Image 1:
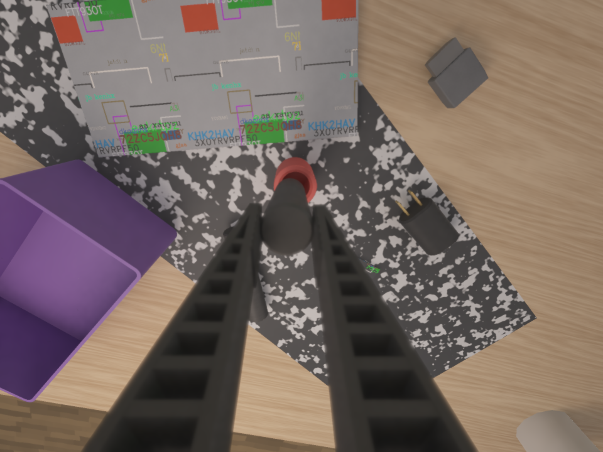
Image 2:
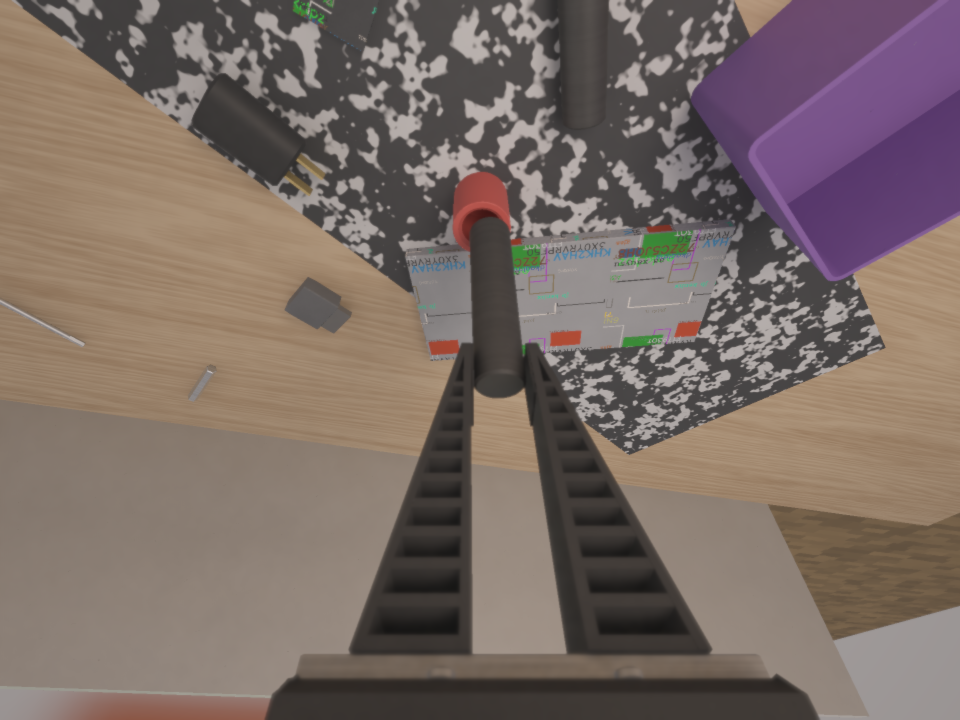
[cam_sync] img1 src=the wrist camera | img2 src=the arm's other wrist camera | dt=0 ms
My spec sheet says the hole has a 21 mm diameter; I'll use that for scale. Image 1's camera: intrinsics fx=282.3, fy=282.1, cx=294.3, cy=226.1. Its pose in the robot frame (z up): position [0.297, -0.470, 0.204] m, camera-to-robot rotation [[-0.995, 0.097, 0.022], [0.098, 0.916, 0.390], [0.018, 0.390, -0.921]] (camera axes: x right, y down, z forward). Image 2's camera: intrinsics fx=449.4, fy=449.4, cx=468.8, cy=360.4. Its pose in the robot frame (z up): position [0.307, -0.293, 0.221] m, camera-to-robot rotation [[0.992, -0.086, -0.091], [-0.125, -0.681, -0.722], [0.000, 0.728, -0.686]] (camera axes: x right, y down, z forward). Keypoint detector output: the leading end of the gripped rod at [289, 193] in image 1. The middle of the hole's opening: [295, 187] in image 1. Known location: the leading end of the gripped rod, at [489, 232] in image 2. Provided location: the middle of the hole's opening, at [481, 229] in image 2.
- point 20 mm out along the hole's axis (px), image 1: [295, 195]
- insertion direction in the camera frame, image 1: [-0.02, -0.39, 0.92]
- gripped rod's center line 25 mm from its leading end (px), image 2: [491, 266]
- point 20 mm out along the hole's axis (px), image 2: [482, 250]
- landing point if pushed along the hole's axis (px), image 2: [489, 225]
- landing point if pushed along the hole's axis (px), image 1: [289, 190]
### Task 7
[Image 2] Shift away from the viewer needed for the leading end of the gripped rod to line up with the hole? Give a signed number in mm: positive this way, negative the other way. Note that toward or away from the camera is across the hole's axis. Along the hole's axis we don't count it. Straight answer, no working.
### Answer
+2
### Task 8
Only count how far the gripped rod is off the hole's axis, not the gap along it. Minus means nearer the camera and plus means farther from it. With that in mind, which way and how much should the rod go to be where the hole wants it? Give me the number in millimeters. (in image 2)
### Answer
+2 mm
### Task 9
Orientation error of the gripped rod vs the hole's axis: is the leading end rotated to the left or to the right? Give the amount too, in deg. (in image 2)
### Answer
1° left
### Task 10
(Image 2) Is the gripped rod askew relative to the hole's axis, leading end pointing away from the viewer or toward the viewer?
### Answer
toward
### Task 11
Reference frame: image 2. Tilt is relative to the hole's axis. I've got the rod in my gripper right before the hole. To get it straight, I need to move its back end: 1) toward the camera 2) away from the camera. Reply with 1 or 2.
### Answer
1
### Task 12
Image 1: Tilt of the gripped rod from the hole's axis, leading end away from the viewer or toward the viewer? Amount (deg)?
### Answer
8° away
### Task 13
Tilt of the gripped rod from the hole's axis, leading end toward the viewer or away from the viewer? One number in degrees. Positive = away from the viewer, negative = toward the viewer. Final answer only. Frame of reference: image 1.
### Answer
+8
